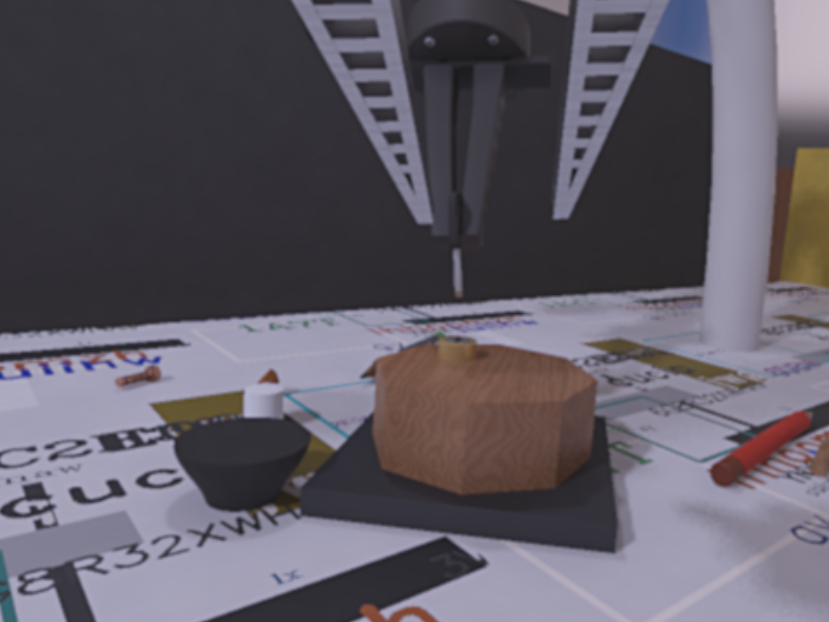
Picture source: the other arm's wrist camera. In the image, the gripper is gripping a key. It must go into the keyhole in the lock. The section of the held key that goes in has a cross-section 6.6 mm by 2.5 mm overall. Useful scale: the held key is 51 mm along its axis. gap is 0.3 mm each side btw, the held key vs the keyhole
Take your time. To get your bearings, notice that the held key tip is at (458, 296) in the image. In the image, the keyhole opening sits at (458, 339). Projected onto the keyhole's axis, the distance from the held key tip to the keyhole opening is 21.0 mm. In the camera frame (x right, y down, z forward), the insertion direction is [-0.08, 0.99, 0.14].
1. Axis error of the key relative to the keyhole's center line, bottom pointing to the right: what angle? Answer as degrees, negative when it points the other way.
6
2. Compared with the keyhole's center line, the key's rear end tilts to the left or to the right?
Left
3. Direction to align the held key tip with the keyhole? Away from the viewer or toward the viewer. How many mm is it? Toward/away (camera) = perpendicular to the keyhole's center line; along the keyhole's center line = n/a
Can't tell exactly from this view: somewhere between 10.0 mm toward and 6.0 mm away. I'd look again from closer, or from another side.
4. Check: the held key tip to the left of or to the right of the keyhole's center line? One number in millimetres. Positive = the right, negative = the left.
-1.2
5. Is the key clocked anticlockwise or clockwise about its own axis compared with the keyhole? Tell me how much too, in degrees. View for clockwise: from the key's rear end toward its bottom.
Hard to tell from this view: somewhere between 19 degrees clockwise and 41 degrees anticlockwise. A closer look or another angle would help.
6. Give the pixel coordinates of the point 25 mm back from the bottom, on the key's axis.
(457, 245)
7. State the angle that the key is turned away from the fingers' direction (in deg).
33
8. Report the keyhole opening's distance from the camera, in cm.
33.3 cm
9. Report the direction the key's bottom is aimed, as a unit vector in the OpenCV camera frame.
[0.02, 0.99, 0.12]
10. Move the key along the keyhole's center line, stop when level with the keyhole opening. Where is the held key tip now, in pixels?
(455, 338)
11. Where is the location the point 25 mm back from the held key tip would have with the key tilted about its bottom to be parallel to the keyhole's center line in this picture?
(462, 246)
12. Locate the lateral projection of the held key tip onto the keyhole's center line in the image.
(461, 297)
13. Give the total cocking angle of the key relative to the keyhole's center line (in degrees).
6
